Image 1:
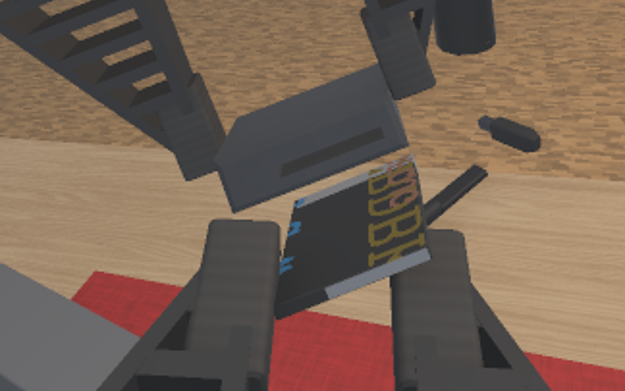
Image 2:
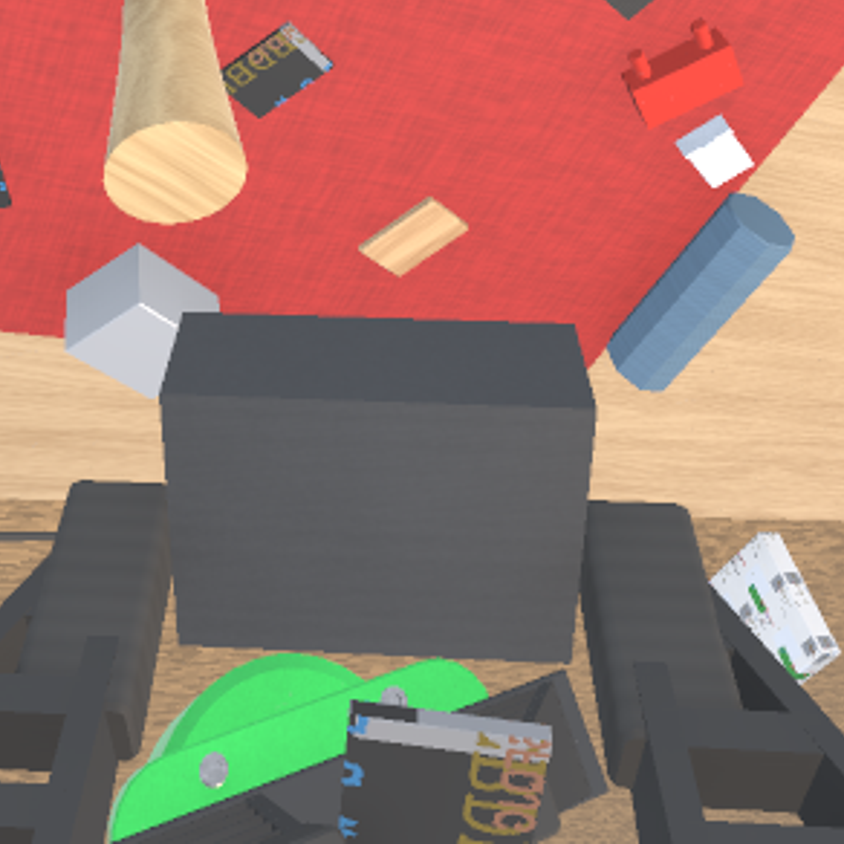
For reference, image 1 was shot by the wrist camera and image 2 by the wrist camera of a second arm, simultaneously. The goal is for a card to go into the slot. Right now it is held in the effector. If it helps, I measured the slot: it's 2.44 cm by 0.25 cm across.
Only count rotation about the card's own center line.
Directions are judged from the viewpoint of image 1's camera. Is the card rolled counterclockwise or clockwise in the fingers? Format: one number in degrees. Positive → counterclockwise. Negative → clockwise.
25

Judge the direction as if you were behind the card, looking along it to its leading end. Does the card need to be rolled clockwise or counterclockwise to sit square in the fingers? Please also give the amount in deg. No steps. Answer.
Clockwise, 25°

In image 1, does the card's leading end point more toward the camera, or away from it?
Away

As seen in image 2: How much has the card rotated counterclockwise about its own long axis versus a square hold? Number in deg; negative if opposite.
-25
